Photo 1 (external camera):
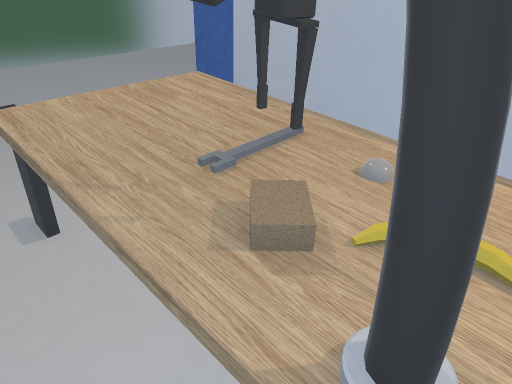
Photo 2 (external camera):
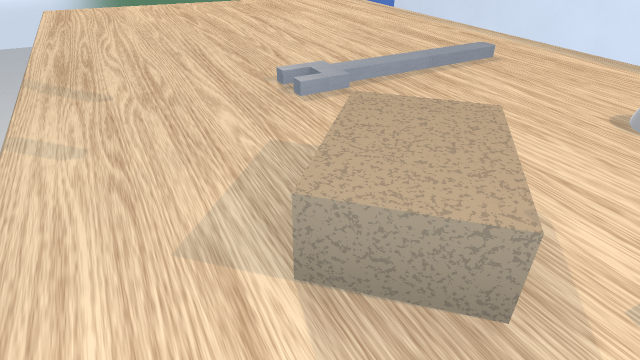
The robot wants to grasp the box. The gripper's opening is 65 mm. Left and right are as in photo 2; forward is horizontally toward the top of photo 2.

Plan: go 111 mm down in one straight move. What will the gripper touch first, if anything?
The box
